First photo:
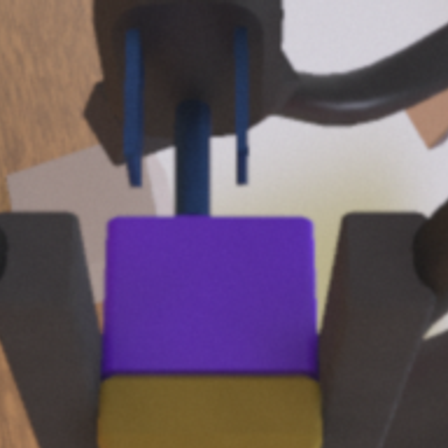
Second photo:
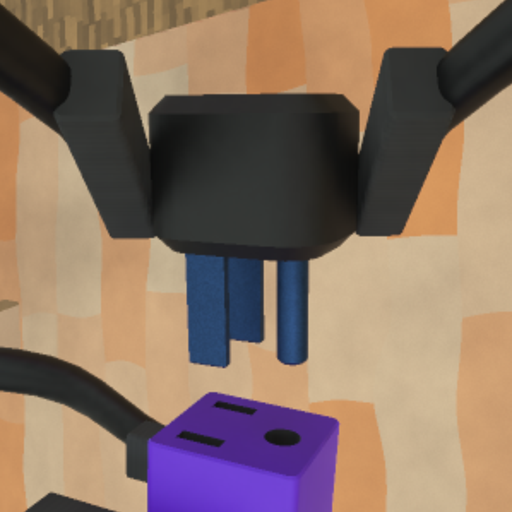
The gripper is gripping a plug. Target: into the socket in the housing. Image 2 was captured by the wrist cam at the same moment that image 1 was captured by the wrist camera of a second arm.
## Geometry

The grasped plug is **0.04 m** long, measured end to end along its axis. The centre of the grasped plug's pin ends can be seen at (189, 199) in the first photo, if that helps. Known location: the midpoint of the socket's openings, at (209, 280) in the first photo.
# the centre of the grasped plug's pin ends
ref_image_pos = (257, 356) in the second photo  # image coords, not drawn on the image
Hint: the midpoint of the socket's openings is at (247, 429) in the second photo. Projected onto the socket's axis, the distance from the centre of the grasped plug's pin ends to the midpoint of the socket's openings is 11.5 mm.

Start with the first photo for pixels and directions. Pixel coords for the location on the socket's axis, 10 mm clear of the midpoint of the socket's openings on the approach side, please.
(209, 209)
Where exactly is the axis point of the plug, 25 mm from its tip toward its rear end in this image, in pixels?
(190, 26)
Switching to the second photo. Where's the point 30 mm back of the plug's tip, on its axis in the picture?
(255, 162)
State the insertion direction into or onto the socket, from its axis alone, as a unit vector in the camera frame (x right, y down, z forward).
[-0.05, 0.96, 0.28]
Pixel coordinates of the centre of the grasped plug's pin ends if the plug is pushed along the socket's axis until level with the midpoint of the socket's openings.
(254, 423)
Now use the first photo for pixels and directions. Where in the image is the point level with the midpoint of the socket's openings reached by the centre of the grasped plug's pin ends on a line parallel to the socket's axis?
(189, 281)
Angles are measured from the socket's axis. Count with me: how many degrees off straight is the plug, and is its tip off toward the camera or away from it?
4 degrees, away from the camera.
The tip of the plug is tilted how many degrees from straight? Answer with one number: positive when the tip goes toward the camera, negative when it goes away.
-4°
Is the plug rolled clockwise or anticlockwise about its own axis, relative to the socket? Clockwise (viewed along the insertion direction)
clockwise
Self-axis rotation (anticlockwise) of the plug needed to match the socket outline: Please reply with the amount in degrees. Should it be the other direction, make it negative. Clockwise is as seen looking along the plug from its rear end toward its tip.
2
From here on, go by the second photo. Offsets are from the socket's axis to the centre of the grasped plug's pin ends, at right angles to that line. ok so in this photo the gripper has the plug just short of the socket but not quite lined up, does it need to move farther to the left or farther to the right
farther to the left
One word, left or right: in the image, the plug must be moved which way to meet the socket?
left
